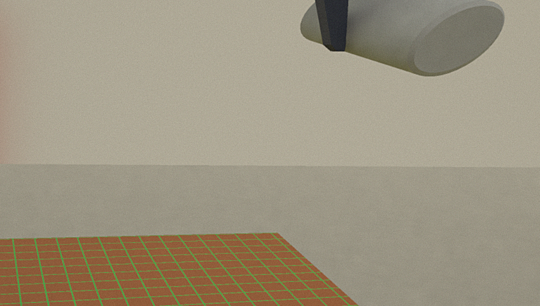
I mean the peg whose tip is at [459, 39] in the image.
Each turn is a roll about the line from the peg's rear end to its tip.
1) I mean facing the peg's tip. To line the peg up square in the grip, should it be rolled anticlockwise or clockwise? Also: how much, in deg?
clockwise, 30 degrees

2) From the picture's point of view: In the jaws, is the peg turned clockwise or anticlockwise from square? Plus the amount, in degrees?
anticlockwise, 30 degrees

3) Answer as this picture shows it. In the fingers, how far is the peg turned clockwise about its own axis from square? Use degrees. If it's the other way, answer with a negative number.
-30

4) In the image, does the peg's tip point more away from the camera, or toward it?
toward
